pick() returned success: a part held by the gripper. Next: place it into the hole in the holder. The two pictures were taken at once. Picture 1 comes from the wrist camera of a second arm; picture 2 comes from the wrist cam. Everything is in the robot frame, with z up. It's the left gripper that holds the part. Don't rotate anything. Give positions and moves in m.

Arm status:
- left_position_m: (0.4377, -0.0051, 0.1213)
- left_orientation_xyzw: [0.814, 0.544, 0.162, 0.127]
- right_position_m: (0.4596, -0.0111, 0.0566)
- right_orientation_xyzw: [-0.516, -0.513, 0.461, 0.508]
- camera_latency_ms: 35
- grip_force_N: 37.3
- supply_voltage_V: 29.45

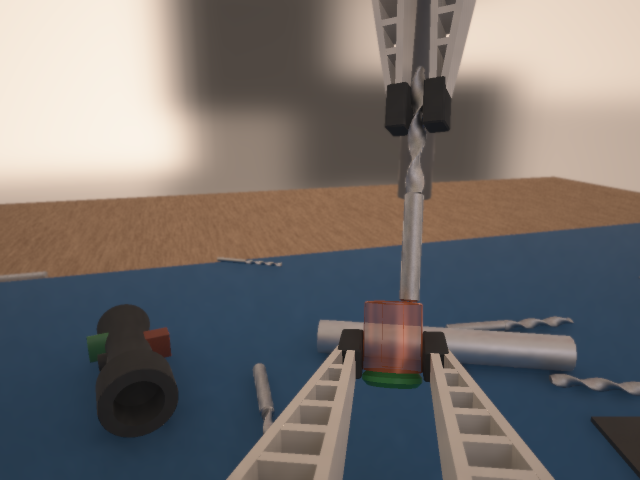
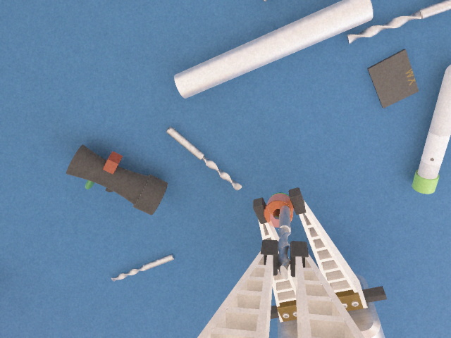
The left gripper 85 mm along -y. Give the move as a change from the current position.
(0.0000, -0.0850, 0.0000)
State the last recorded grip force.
37.3 N
